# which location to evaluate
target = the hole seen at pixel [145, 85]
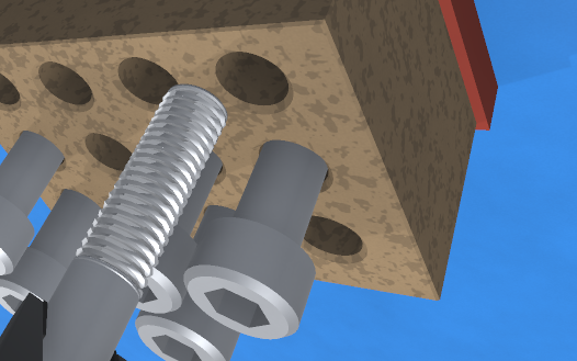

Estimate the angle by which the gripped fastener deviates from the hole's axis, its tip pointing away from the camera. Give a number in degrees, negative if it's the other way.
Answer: -2

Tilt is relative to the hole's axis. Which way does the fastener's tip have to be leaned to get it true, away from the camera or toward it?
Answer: Away

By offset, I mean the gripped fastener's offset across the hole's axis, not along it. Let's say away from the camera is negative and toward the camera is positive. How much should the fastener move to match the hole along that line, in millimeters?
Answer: -5 mm

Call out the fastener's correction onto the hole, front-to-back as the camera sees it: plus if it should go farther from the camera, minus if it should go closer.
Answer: +5 mm

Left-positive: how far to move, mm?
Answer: 16 mm
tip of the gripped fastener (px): (197, 105)
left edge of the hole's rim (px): (116, 69)
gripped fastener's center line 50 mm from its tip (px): (123, 244)

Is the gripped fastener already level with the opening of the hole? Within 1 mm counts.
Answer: yes
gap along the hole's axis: 1 mm
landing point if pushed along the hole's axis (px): (198, 103)
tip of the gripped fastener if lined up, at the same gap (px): (145, 86)
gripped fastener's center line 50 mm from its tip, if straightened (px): (126, 242)
